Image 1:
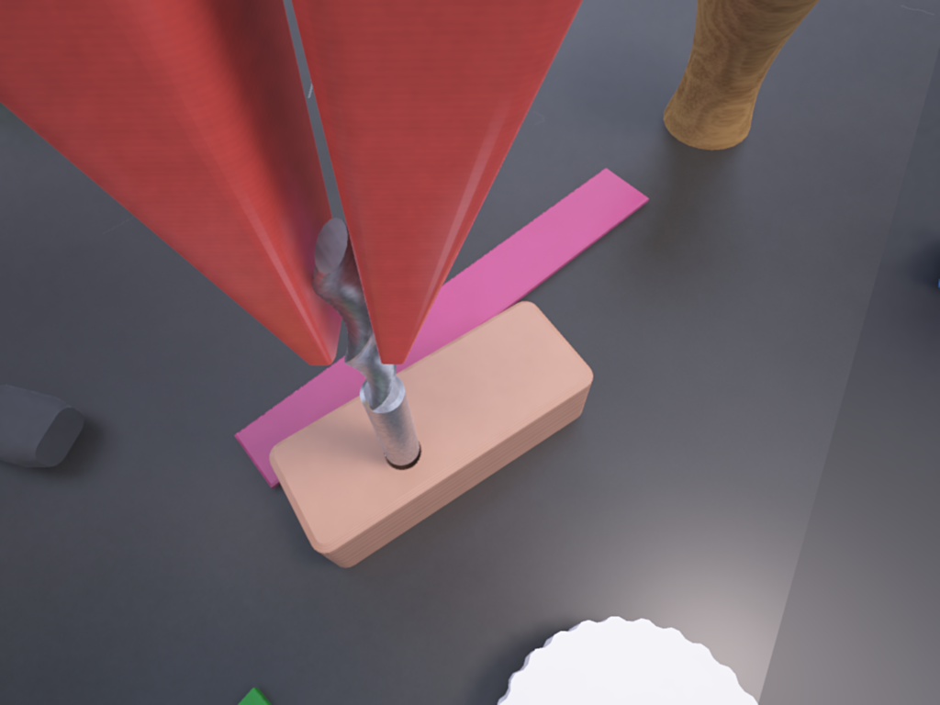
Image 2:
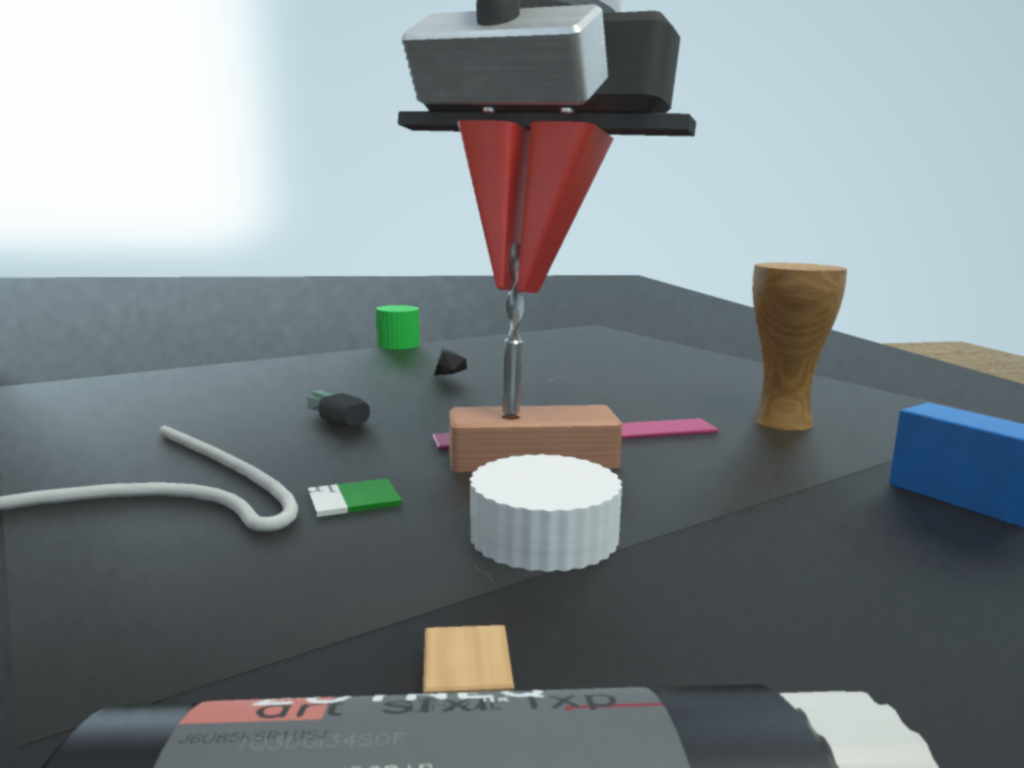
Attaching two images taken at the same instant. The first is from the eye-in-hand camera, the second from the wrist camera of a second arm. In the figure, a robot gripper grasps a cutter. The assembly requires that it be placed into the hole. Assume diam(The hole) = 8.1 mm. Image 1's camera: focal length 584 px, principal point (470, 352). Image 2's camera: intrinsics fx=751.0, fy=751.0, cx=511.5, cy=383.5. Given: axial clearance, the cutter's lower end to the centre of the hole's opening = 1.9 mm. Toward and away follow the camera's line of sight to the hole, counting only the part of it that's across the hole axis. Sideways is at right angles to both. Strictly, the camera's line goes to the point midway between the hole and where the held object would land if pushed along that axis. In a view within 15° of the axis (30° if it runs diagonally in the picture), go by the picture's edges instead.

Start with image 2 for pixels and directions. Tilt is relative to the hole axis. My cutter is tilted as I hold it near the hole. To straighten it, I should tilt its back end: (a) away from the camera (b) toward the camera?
a
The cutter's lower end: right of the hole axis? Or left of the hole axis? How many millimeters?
0.1 mm right
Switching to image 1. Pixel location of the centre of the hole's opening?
(403, 452)
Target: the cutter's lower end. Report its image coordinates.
(402, 449)
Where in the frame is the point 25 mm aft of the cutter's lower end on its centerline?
(387, 407)
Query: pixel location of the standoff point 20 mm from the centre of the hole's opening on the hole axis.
(388, 418)
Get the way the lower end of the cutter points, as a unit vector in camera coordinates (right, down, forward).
[0.00, 0.45, 0.89]
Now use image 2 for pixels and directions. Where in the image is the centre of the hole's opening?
(510, 417)
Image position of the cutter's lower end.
(511, 412)
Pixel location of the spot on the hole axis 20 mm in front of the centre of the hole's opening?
(511, 372)
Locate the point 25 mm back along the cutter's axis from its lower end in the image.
(513, 357)
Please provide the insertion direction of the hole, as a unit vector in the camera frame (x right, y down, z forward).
[-0.02, 0.97, 0.24]
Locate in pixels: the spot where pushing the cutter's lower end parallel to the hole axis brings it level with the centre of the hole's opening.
(510, 417)
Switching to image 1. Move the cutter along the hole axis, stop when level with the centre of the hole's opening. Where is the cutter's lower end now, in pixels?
(403, 452)
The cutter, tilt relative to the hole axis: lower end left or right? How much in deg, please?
1.1 degrees left
